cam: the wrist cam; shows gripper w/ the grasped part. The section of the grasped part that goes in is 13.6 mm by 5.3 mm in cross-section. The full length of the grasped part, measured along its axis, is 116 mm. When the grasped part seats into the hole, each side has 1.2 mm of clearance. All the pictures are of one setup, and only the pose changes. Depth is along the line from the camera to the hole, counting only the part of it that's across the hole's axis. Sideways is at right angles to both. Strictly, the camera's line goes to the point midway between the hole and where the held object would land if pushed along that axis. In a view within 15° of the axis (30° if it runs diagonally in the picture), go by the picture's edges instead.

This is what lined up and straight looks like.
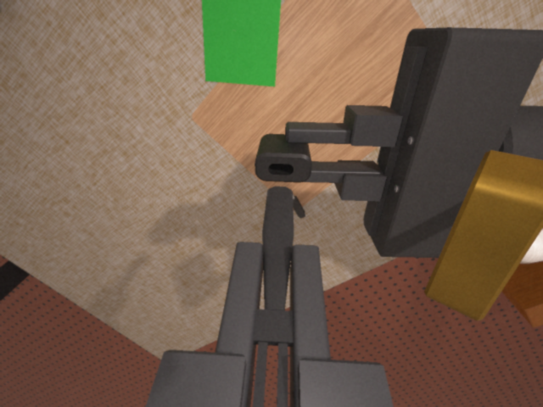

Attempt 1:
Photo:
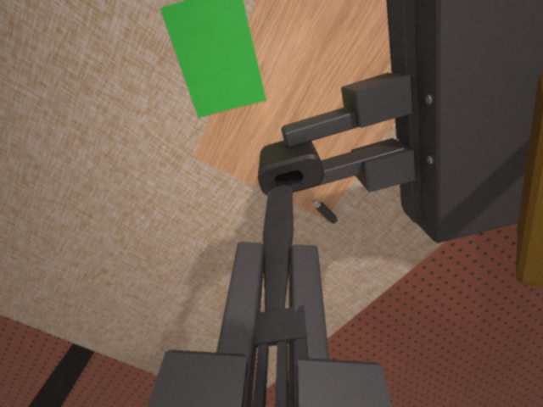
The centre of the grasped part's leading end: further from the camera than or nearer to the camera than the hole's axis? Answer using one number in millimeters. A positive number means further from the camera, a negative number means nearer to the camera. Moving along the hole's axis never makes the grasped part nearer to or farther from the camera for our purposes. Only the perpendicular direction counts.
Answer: 4.9
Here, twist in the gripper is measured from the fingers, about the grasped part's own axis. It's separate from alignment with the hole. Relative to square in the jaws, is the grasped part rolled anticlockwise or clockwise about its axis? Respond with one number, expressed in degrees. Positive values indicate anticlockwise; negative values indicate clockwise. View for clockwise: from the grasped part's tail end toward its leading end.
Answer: 19
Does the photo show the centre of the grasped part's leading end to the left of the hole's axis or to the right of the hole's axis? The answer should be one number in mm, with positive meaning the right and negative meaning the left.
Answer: -5.3
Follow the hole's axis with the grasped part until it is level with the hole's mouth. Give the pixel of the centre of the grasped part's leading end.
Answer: [280, 187]

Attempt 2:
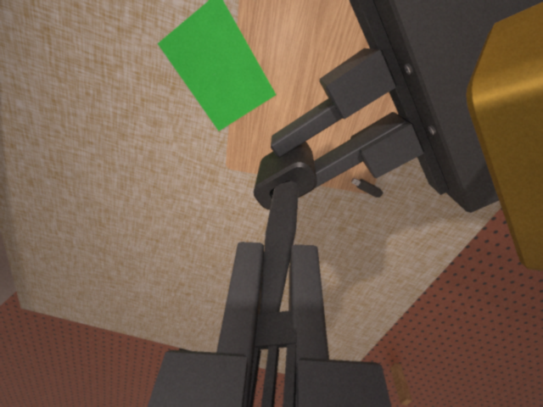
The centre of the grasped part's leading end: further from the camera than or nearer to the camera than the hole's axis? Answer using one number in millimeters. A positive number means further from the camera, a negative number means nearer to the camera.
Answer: -3.9
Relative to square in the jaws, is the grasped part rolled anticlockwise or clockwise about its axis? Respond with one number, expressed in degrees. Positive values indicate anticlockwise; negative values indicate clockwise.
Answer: 22
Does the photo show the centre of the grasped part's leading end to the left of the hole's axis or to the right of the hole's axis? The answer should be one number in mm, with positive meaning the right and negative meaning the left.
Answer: 2.2
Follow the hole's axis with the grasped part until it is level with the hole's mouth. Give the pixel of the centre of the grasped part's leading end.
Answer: [286, 184]

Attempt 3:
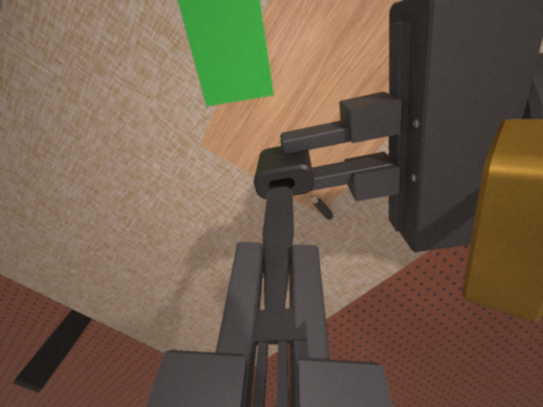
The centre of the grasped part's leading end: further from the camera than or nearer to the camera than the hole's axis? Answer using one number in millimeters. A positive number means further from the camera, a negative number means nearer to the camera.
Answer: -3.4
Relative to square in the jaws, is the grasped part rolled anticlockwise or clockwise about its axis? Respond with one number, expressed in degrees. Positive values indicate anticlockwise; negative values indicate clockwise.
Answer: 10
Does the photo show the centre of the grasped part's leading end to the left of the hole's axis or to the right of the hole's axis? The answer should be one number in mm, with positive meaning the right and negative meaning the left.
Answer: -0.8
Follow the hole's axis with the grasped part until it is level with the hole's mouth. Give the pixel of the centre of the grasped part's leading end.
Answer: [280, 179]

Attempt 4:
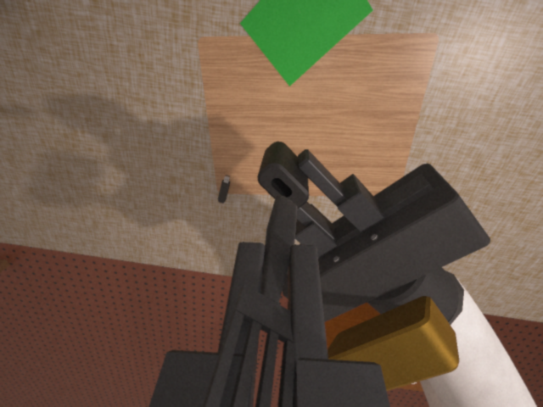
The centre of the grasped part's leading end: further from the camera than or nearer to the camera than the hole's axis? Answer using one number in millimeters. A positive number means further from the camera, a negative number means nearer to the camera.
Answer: -2.7
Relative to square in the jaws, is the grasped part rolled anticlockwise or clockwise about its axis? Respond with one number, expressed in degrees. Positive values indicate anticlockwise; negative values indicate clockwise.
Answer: -31
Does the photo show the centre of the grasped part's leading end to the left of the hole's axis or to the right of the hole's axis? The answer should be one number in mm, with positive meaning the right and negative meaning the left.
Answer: 3.7
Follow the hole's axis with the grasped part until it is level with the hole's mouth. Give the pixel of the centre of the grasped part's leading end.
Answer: [287, 184]

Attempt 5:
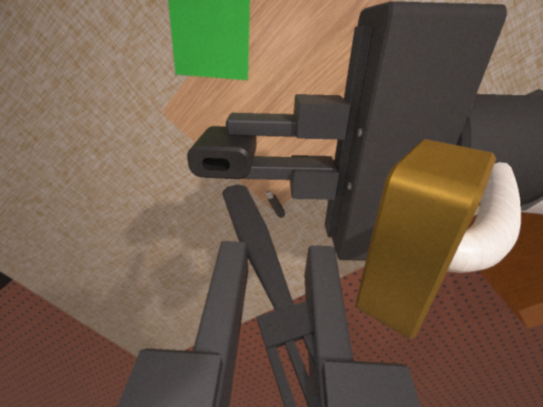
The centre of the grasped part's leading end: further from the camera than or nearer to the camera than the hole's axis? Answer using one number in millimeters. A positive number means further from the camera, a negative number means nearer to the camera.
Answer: 1.8
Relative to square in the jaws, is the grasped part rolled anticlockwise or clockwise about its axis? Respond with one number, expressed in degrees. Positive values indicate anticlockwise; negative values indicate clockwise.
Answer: 3
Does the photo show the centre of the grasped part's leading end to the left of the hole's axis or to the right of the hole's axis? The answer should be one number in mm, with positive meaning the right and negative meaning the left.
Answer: 13.7
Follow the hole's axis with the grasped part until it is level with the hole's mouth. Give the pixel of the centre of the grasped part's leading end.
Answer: [237, 176]

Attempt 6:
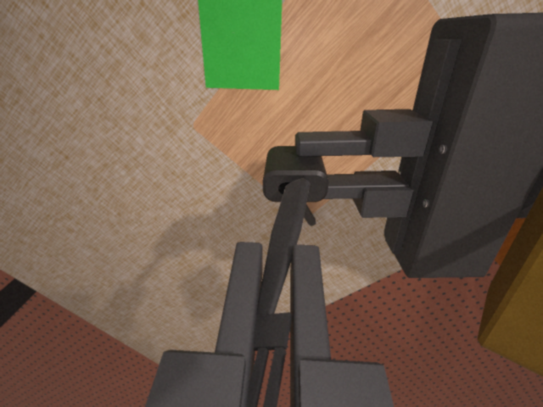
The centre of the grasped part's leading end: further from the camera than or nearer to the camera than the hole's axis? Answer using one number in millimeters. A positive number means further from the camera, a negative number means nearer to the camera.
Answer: -4.3
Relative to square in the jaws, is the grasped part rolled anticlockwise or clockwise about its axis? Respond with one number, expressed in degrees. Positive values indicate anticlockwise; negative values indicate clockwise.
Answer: 29
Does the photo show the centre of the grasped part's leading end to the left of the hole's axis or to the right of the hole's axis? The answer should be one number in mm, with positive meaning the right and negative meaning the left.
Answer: 3.3
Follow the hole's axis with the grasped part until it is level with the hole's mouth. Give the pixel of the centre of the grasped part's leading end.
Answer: [298, 181]
